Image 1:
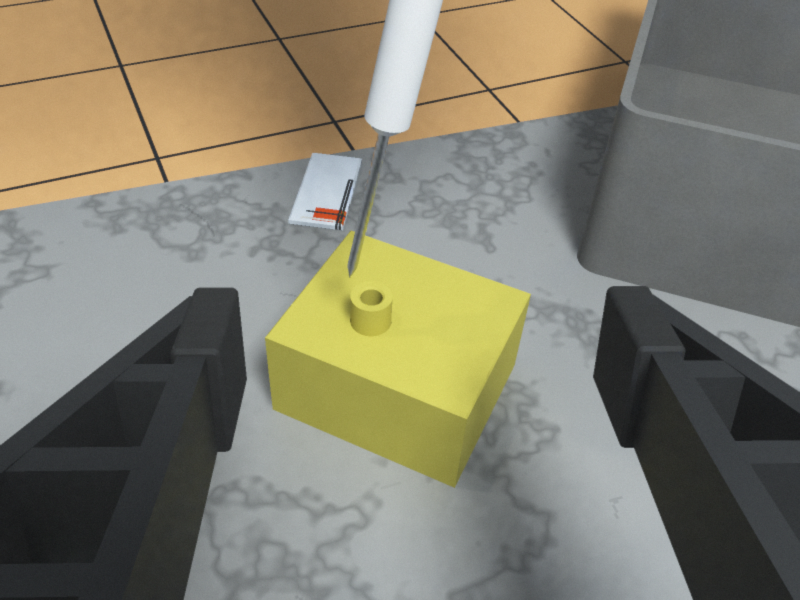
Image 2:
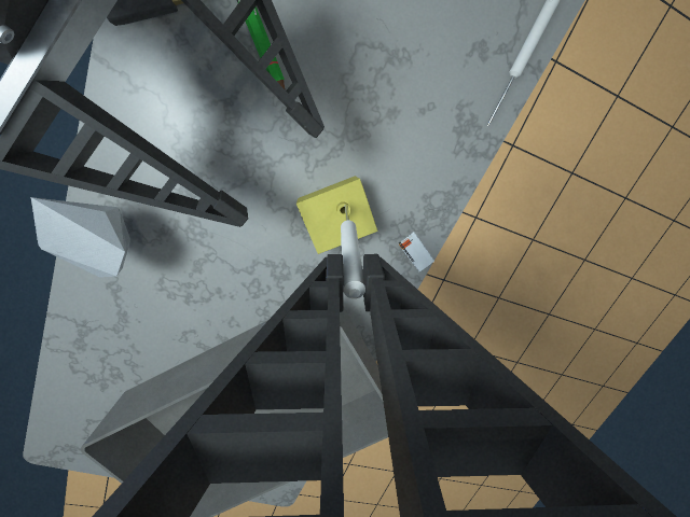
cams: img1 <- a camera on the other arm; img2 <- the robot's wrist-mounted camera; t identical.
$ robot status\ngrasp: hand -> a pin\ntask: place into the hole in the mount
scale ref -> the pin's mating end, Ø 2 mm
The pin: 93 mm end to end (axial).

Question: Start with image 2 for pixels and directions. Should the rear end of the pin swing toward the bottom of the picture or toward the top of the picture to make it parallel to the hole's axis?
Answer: up

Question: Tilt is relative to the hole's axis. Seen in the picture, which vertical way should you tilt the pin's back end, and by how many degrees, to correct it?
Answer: Up, 10°

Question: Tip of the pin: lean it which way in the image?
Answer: Left

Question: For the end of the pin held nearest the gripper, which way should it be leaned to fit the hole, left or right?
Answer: right

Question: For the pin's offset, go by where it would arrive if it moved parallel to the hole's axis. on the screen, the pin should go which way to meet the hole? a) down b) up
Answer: a

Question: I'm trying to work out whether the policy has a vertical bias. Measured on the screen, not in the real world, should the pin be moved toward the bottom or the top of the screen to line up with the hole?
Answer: Bottom

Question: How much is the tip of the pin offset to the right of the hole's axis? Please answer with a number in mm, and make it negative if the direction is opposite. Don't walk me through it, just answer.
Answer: 0.5

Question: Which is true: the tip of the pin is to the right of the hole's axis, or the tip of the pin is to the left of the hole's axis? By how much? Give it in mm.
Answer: 0.5 mm right
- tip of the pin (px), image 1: (349, 277)
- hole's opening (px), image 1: (371, 295)
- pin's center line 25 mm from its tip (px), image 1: (374, 173)
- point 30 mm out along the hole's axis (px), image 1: (375, 182)
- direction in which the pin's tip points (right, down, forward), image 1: [-0.22, 0.73, 0.65]
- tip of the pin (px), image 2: (346, 204)
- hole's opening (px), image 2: (343, 210)
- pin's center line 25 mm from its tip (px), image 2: (347, 219)
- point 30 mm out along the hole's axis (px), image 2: (349, 220)
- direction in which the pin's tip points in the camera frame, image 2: [-0.03, -0.50, 0.86]
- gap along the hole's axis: 8.9 mm
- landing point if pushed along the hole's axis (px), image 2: (344, 201)
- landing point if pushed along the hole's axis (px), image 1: (349, 307)

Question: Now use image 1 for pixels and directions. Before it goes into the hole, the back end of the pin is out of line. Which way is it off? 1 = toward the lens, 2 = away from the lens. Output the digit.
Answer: 2

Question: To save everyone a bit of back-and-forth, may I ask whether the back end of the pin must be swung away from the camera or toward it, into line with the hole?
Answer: Toward
